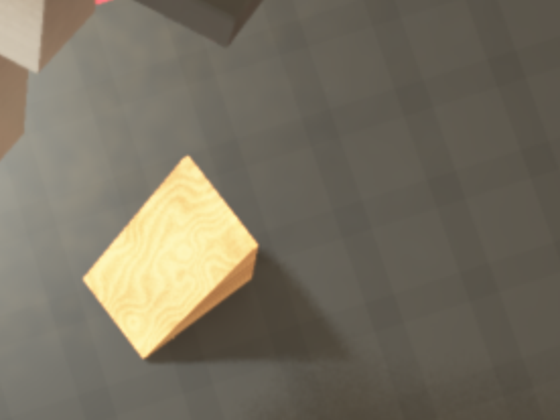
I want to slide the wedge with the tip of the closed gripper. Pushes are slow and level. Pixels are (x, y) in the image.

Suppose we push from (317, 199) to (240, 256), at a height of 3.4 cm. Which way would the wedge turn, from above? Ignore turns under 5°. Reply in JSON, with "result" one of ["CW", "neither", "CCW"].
{"result": "CW"}
